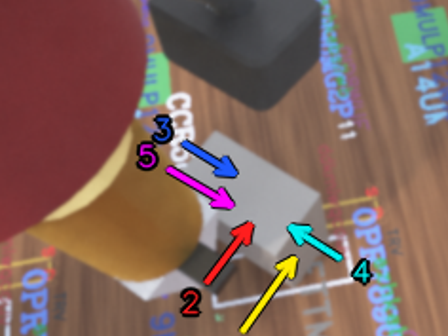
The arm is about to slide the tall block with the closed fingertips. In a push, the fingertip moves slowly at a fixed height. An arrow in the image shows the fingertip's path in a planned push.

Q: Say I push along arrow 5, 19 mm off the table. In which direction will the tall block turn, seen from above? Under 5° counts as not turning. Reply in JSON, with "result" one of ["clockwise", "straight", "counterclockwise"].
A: {"result": "straight"}

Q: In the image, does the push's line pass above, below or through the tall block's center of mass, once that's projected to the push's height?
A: Through it

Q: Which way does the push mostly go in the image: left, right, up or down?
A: right

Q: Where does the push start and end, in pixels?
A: From (169, 169) to (230, 204)
